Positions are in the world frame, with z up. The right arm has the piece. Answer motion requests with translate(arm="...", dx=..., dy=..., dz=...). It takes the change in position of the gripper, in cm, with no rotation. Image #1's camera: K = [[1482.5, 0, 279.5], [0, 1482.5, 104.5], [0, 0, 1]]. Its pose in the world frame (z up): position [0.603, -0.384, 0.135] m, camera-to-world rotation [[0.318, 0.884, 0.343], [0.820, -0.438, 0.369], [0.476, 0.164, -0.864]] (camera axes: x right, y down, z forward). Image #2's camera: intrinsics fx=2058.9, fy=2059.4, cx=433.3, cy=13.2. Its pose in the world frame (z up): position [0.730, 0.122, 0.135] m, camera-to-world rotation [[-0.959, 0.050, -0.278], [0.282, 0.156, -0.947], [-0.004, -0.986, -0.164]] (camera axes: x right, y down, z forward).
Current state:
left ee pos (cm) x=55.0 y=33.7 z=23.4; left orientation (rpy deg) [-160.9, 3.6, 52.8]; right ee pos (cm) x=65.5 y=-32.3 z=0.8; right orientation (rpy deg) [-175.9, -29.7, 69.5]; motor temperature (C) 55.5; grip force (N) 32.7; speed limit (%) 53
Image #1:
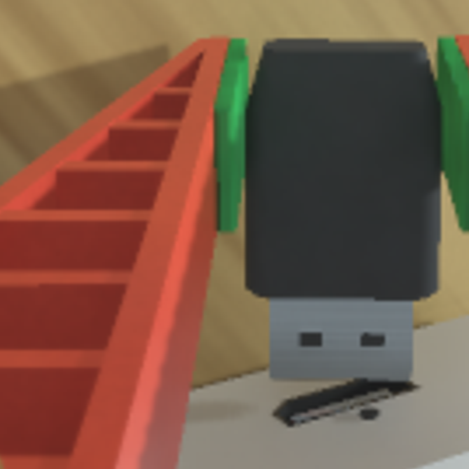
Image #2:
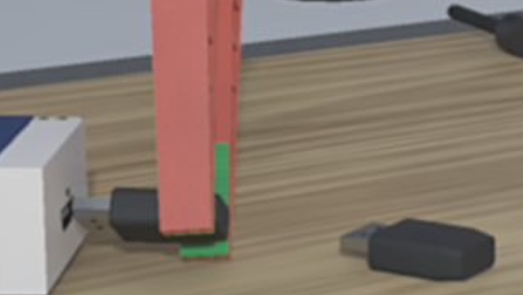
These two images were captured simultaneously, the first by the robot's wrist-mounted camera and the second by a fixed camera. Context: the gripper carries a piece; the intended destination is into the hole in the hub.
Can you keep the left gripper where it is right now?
translate(arm="left", dx=0.0, dy=0.0, dz=0.0)
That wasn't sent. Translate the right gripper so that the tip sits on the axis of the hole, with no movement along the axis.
translate(arm="right", dx=0.0, dy=0.0, dz=0.0)
